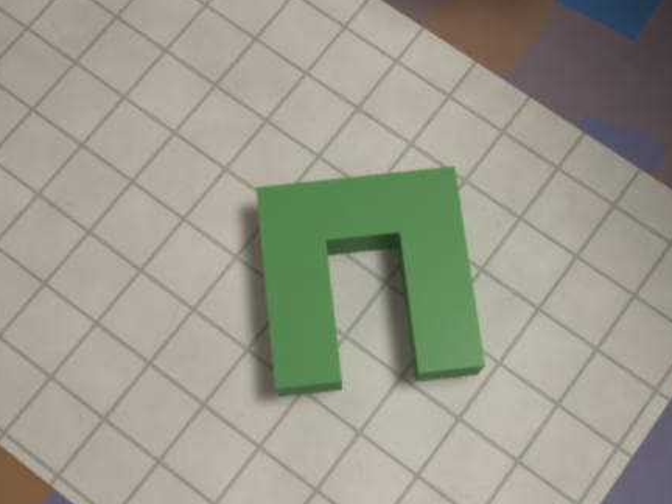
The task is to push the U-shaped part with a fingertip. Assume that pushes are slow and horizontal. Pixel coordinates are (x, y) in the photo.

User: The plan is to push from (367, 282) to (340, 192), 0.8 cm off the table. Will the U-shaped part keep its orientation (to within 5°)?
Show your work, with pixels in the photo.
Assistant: In the photo, it goes mostly up.
The center of mass is at (365, 271).
The push's line passes through the center of mass.
Pushing up, through the center of mass, slides it with almost no turn.
Answer: Yes
